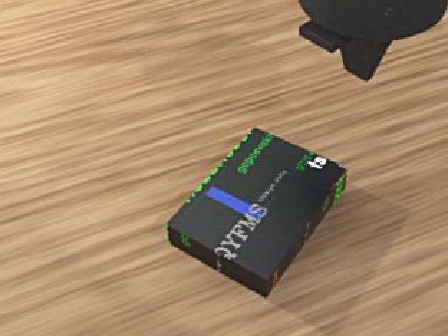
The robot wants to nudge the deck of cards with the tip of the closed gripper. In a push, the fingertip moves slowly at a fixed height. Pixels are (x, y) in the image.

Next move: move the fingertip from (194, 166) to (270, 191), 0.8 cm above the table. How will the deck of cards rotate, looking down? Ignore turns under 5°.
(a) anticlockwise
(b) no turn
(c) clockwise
c
